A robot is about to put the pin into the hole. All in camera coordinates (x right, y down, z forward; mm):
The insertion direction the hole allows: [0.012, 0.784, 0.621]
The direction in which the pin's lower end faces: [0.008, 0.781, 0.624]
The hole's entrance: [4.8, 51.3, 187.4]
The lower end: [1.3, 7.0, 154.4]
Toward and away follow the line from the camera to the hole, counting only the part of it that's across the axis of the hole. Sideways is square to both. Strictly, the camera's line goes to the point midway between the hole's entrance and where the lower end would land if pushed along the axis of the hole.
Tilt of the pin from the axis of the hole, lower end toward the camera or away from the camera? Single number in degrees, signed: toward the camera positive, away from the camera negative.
0
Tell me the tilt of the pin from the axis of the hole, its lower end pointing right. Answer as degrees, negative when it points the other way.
0
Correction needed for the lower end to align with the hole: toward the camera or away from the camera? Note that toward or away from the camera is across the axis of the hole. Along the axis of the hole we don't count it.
Toward
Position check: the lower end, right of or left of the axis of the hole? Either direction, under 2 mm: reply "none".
Left
